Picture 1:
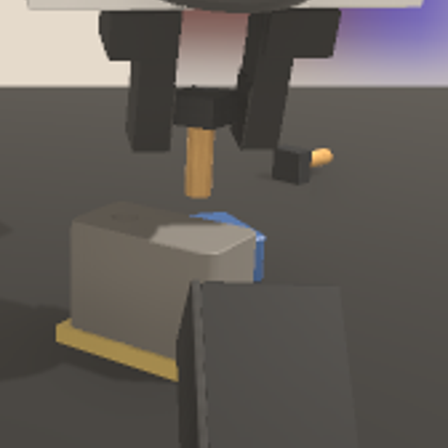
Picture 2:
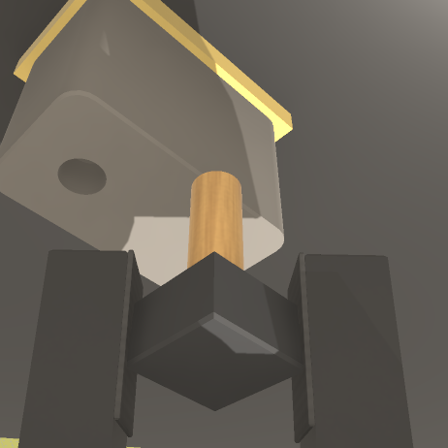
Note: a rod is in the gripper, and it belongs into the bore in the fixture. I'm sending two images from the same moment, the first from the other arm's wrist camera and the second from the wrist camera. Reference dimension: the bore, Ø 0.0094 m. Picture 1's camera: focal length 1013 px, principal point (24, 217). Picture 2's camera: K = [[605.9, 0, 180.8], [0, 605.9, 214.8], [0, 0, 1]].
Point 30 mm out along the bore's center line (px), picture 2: (51, 305)
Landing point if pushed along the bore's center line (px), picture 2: (216, 164)
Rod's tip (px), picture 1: (197, 194)
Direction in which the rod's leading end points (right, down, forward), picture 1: [0.00, 0.95, 0.30]
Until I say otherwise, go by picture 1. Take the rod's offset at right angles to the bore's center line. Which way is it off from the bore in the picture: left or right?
Right
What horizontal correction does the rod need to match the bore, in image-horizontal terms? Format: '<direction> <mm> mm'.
left 24.4 mm
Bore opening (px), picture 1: (124, 217)
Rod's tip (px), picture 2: (216, 189)
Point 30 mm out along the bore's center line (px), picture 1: (127, 131)
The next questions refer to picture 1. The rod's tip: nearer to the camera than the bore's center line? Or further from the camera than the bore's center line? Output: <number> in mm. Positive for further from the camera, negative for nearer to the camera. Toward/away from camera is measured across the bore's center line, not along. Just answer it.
8.9
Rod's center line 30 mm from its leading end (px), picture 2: (214, 333)
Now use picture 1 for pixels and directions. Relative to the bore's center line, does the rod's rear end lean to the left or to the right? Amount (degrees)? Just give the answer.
0°
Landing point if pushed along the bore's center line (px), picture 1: (196, 212)
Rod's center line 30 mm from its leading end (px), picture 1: (202, 108)
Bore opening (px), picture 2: (82, 177)
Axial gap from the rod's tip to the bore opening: 6.7 mm
